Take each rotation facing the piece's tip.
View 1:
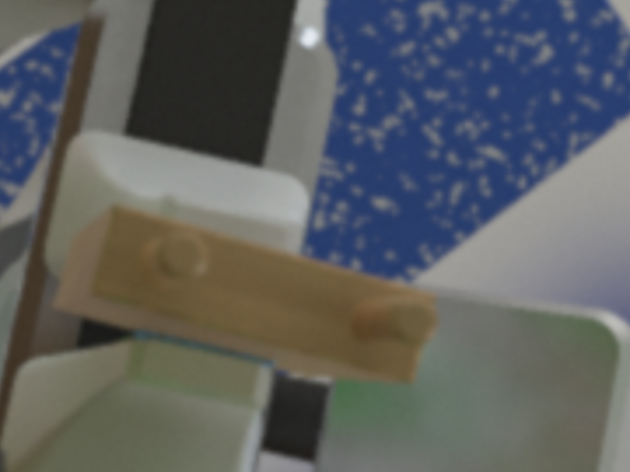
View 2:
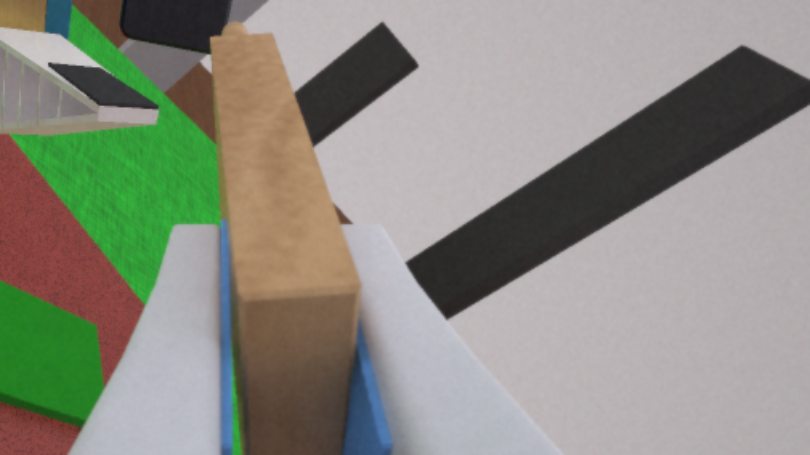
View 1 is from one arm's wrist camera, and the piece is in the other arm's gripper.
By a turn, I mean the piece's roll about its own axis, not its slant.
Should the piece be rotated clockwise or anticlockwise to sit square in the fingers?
anticlockwise
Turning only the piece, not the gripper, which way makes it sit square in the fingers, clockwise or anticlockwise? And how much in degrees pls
anticlockwise, 2.7°
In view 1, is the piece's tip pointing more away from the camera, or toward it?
toward
